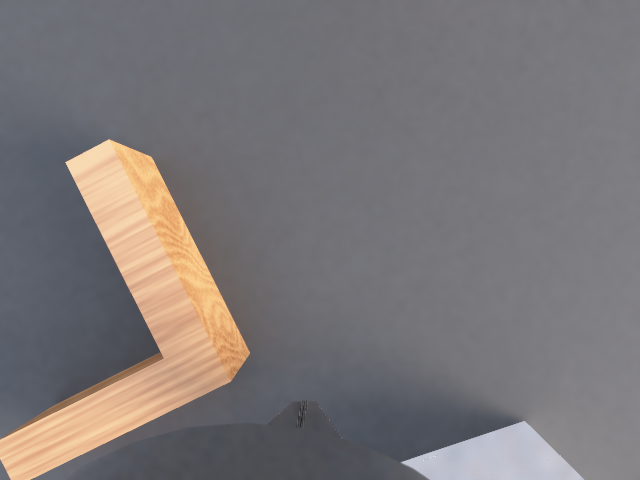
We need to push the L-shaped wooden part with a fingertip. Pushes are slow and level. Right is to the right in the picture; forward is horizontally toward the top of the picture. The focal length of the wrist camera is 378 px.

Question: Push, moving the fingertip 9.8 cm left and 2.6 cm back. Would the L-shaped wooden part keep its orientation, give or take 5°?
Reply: Yes

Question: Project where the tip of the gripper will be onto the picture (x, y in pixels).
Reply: [20, 476]
